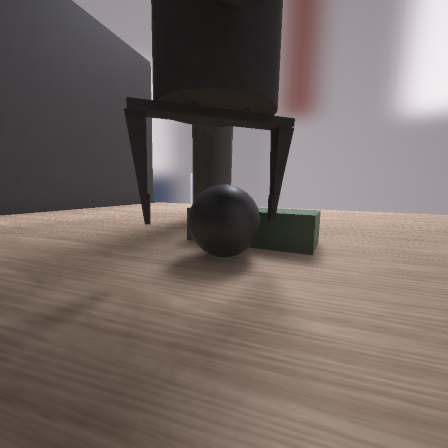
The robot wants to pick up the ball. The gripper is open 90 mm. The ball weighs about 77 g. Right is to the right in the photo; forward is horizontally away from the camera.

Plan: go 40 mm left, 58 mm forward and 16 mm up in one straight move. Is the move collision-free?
No.
